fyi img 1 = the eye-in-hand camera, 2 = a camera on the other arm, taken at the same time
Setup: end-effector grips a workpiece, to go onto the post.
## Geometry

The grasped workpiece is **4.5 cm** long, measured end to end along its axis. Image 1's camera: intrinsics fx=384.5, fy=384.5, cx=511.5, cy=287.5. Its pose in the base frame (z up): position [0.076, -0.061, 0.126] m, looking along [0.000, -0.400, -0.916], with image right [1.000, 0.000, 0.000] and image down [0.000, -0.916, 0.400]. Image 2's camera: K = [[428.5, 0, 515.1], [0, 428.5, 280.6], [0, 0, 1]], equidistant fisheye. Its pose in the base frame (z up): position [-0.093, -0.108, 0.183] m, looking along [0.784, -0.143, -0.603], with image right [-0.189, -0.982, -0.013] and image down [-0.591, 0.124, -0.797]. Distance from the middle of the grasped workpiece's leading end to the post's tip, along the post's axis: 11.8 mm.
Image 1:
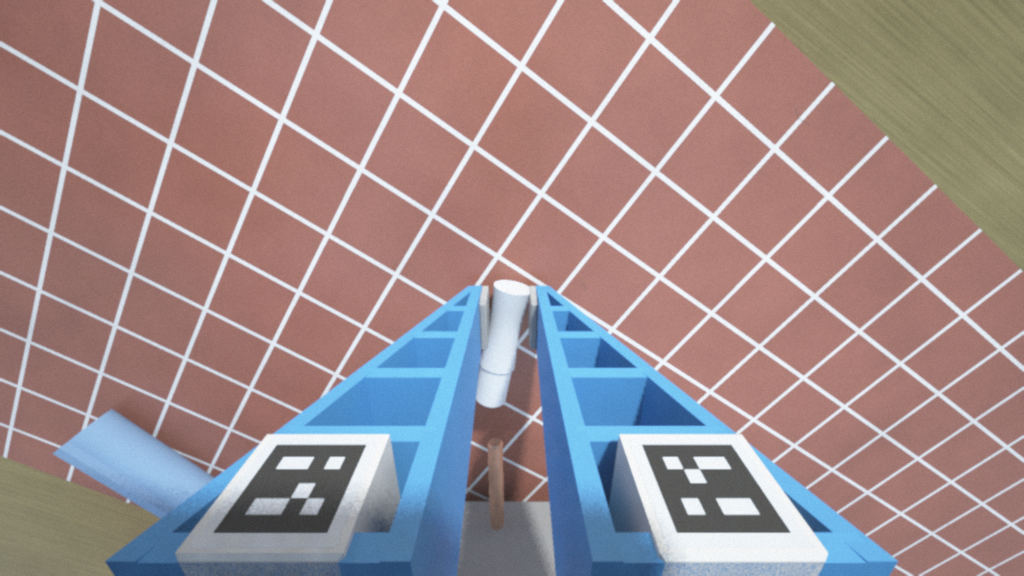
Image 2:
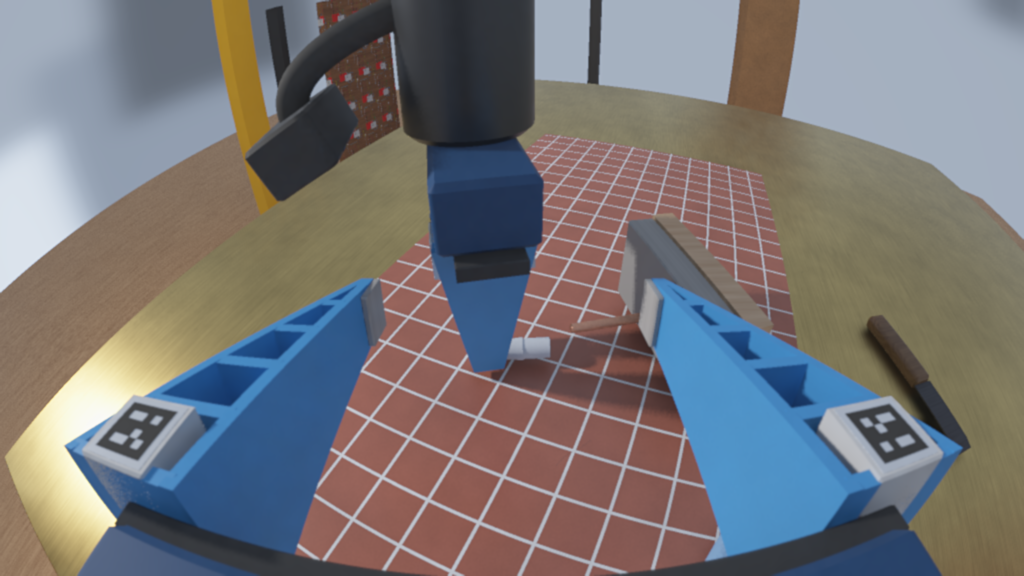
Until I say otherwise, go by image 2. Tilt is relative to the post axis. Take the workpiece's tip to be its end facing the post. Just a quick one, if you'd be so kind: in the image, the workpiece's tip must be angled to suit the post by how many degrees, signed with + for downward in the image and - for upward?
-5.7°
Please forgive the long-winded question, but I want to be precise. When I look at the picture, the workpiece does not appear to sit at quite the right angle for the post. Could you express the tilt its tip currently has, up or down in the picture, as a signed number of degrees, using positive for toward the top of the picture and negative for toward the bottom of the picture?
-5.7°
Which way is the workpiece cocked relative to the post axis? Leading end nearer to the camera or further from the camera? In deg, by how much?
9.8 deg nearer
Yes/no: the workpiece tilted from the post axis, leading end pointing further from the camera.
no
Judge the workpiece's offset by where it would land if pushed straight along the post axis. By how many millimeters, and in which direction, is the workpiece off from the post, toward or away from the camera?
5.7 mm away from the camera
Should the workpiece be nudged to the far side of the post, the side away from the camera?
No
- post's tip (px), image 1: [495, 442]
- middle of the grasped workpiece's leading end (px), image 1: [490, 398]
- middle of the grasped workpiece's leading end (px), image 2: [550, 347]
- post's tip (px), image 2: [570, 328]
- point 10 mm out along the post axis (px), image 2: [553, 331]
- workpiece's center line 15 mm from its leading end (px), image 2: [523, 348]
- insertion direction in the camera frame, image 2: [0.98, -0.12, 0.14]
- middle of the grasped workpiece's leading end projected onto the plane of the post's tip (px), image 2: [570, 344]
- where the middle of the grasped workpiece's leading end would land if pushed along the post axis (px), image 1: [490, 422]
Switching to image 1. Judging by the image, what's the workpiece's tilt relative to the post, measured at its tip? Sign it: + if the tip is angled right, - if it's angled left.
-11.1°
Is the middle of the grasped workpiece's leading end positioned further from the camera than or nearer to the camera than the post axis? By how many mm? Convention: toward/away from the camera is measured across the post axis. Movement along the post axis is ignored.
10.0 mm further
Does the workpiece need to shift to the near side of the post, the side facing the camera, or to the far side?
near
